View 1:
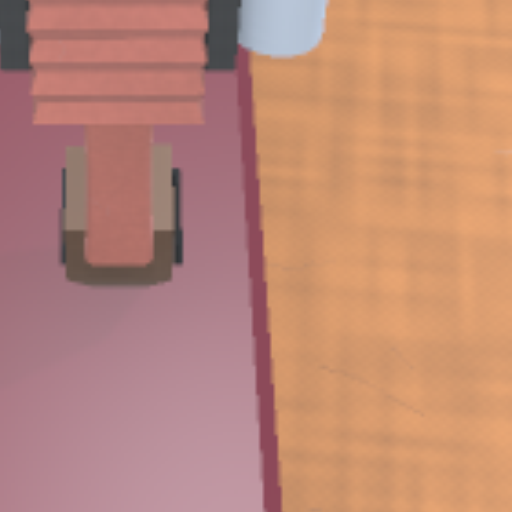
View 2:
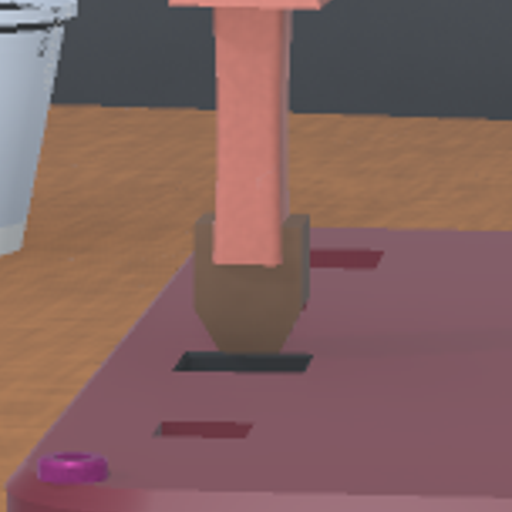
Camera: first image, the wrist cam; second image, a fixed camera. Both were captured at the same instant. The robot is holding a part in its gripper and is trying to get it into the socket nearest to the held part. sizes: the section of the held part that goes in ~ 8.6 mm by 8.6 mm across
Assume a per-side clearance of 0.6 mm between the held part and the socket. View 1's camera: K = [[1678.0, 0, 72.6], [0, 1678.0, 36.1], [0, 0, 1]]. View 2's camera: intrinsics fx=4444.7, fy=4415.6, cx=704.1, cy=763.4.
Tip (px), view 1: [119, 263]
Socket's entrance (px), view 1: [121, 215]
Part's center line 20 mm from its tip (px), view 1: [118, 111]
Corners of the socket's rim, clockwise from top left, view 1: [66, 170], [176, 171], [178, 261], [63, 261]
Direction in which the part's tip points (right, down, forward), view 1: [0.02, 0.68, 0.74]
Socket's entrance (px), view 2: [244, 362]
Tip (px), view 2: [252, 348]
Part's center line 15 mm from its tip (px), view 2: [252, 164]
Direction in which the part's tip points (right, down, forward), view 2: [-0.03, 0.97, 0.24]
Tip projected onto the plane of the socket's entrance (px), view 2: [252, 352]
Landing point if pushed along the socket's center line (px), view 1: [119, 265]
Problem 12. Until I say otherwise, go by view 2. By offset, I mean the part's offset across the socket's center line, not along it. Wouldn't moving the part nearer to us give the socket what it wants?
Yes
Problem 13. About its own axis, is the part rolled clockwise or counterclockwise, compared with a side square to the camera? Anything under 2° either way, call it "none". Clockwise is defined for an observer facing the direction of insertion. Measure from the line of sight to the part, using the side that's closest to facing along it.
Clockwise
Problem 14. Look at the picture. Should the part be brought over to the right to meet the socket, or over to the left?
left
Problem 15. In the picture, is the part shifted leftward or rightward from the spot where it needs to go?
It's shifted rightward.
